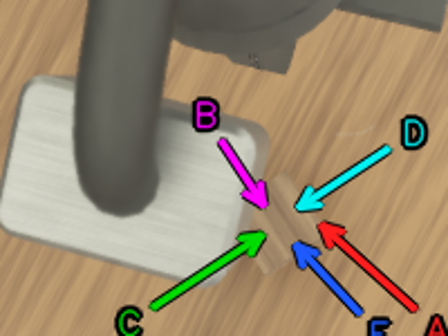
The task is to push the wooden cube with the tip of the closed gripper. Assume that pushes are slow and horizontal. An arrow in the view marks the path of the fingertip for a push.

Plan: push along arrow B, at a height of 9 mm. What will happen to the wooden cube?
It slides along with almost no turn.
